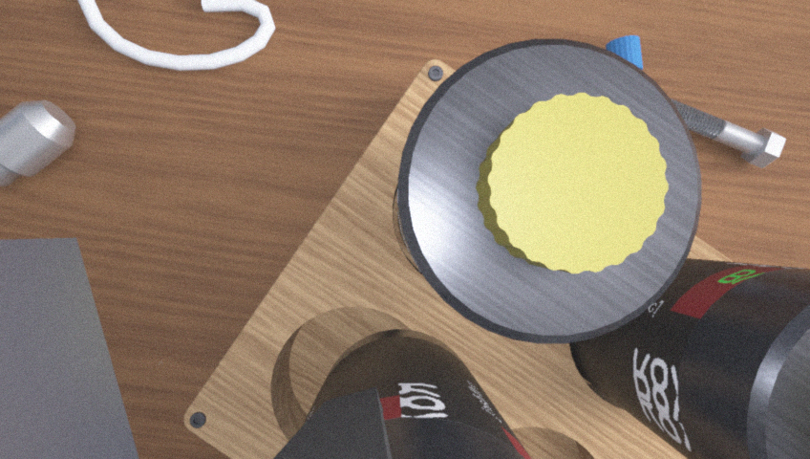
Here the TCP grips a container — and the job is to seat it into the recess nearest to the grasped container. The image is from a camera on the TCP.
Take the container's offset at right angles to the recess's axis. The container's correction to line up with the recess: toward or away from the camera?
Toward
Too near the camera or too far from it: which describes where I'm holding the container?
Too far from it.
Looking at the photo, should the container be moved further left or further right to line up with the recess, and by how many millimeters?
Further left, 17 mm
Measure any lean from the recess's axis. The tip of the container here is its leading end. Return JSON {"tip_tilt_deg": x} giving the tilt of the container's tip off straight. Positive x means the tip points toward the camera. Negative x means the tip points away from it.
{"tip_tilt_deg": -3}
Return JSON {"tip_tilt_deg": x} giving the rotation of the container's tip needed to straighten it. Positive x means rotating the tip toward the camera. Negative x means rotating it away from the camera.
{"tip_tilt_deg": 3}
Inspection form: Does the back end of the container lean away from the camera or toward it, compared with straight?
The back end leans 3° toward the camera.
